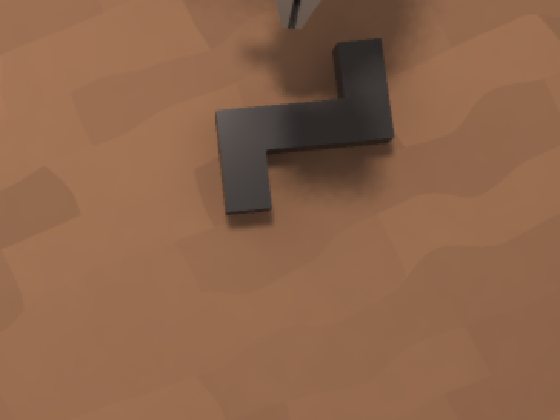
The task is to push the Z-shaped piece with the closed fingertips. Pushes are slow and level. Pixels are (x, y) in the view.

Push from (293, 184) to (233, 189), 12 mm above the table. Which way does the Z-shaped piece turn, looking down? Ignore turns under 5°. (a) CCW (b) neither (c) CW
c
